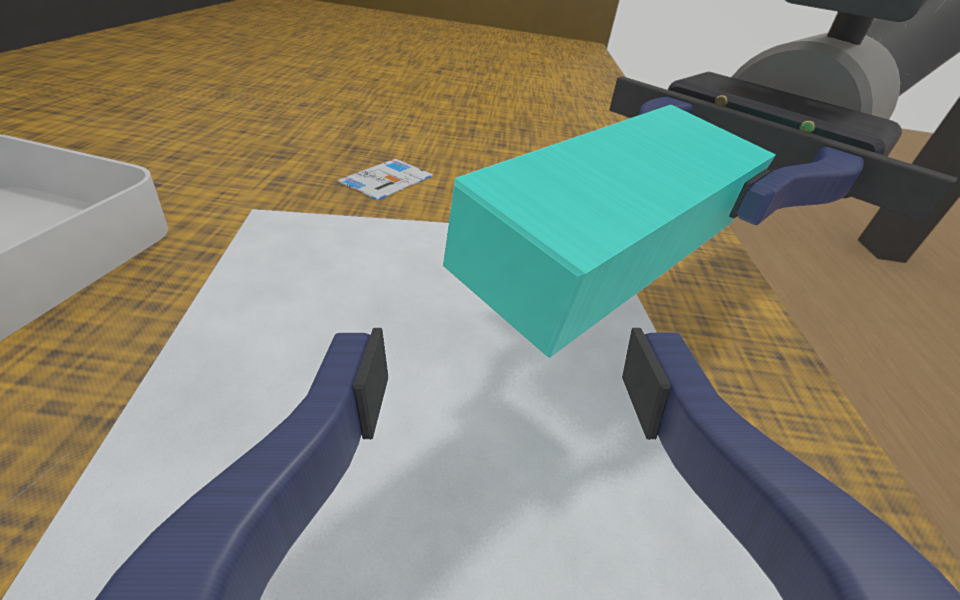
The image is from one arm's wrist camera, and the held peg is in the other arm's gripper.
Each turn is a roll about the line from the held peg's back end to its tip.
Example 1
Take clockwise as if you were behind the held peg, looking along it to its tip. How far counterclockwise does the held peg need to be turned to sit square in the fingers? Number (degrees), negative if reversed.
-6.8
